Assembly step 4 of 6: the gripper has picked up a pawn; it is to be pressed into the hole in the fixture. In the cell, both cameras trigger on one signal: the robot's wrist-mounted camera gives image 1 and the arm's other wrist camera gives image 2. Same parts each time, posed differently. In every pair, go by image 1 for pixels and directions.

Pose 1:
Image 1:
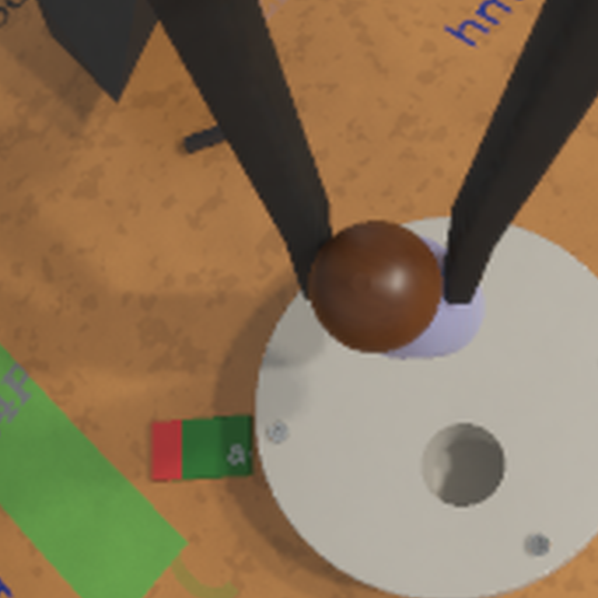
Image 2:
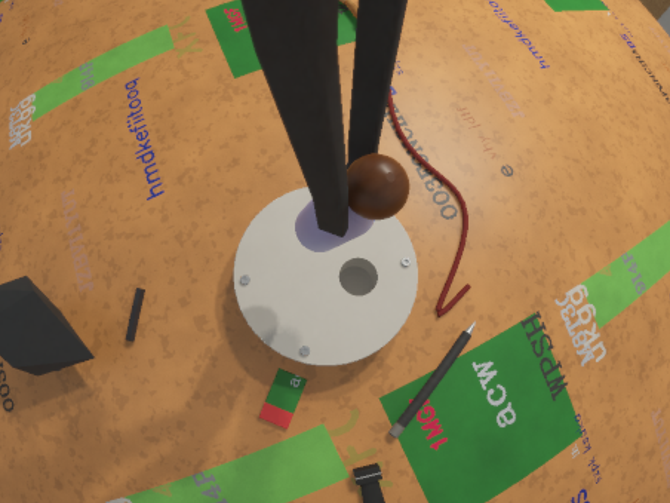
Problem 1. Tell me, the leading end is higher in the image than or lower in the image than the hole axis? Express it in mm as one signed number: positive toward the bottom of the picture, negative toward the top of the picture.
-28

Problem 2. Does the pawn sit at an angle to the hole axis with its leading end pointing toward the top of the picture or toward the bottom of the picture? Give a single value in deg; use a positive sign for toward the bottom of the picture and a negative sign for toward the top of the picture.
-16
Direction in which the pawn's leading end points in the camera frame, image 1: [0.13, -0.06, 0.99]

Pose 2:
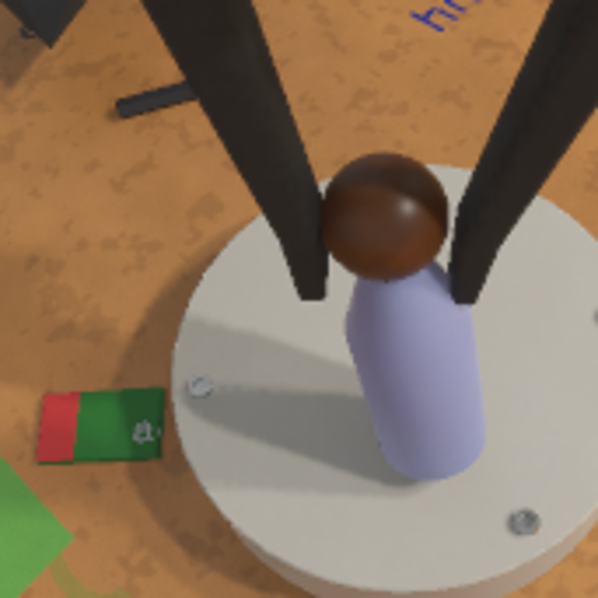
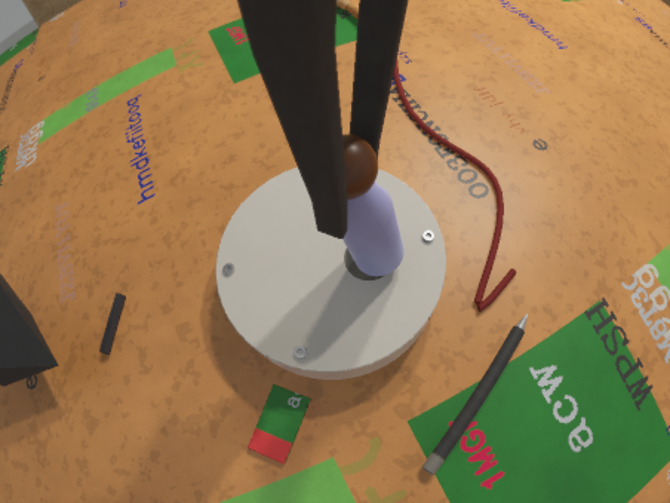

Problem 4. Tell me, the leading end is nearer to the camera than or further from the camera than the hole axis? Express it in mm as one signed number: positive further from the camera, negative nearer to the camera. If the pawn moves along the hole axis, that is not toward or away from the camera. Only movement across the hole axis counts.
-5

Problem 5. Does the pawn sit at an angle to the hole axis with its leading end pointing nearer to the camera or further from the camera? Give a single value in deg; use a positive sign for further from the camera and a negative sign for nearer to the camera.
-9
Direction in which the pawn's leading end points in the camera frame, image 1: [0.11, 0.55, 0.83]

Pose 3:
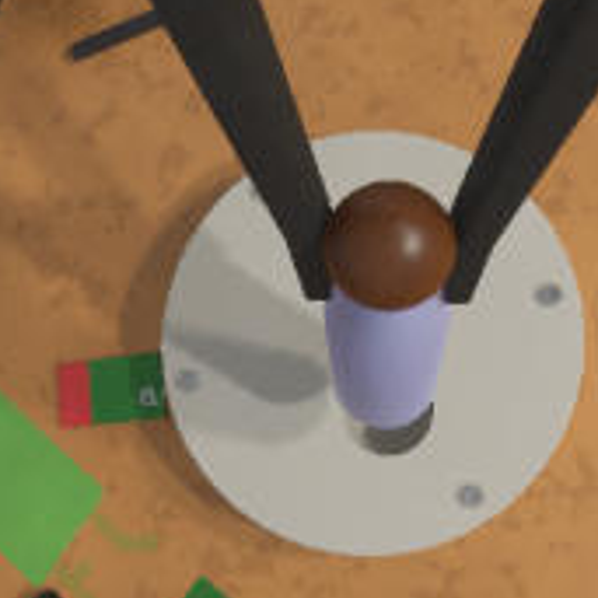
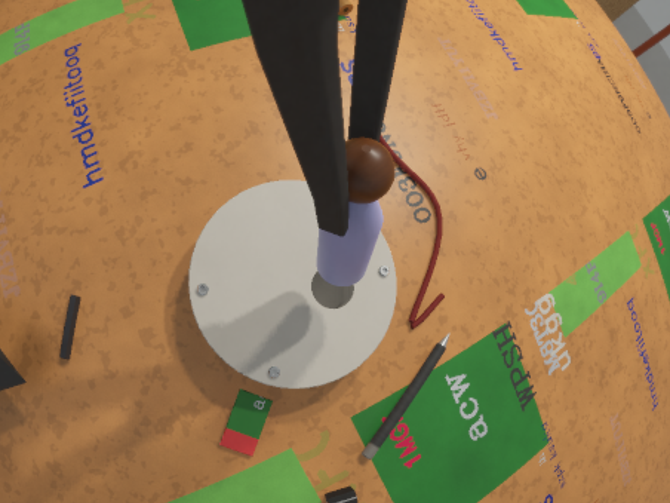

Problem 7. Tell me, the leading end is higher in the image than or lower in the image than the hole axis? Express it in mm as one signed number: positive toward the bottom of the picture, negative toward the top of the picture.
-7

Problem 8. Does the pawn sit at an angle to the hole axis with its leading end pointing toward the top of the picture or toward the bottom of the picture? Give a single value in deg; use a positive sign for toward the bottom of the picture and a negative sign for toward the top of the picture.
15
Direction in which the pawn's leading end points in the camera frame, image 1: [-0.06, 0.29, 0.96]

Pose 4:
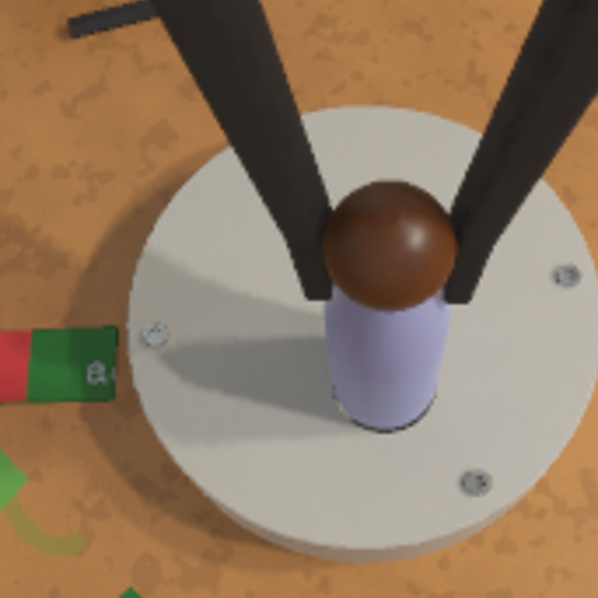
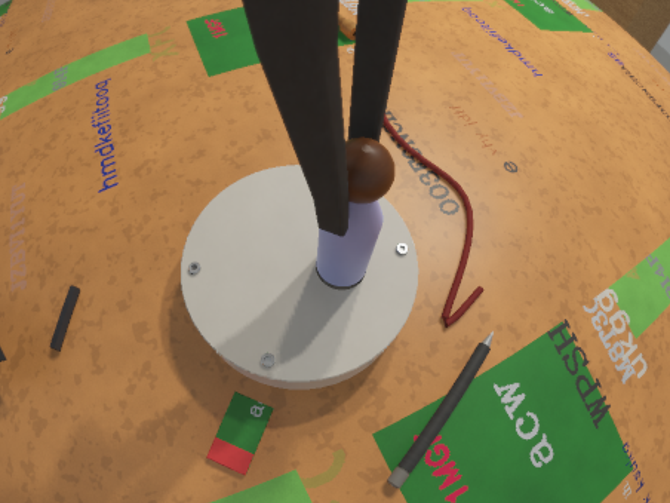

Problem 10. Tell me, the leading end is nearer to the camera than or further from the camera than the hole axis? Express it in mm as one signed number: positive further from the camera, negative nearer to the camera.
0

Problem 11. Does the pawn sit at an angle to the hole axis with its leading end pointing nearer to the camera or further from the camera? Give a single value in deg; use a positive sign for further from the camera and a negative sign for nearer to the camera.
0
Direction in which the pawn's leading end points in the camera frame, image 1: [-0.06, 0.29, 0.96]
